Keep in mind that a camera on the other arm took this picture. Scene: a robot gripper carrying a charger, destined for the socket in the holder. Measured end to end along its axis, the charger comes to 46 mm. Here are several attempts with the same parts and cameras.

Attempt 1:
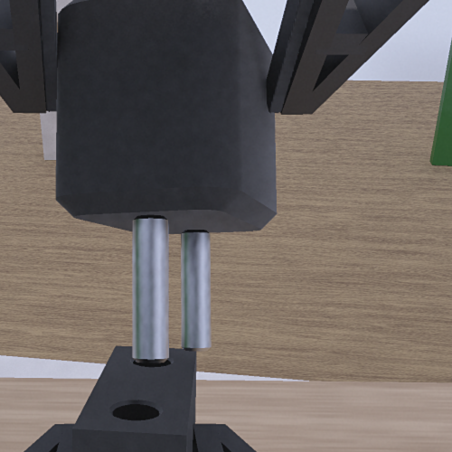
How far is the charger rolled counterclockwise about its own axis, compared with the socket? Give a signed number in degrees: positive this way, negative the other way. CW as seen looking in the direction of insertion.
-15
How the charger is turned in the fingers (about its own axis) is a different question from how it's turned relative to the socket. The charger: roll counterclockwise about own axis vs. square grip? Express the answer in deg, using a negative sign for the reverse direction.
-26
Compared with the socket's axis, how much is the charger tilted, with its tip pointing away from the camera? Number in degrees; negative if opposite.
-13
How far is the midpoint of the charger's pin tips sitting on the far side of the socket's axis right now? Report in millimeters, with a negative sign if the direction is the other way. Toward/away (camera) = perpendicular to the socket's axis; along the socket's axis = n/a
0.5
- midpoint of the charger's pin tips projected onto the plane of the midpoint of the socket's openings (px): [175, 381]

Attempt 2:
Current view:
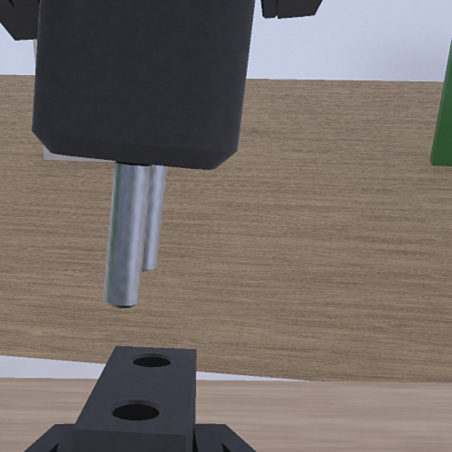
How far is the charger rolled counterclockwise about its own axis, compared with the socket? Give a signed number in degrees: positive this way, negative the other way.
-1
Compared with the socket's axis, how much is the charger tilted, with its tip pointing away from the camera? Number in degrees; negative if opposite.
3
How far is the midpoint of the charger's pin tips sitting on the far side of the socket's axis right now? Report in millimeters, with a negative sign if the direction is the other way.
2.7
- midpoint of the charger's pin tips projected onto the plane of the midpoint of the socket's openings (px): [131, 375]
